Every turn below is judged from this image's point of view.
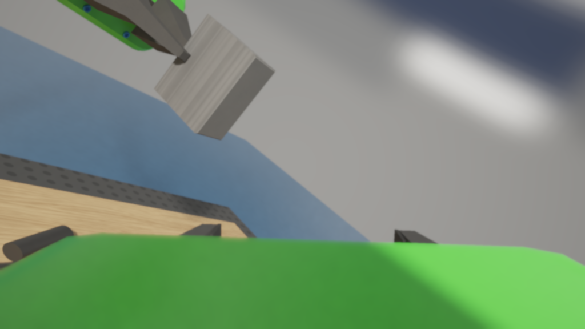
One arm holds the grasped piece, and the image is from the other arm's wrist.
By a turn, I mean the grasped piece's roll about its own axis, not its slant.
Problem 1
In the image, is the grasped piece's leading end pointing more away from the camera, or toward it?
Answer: toward

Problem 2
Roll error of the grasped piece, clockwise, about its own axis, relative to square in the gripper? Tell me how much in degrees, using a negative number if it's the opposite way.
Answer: -5
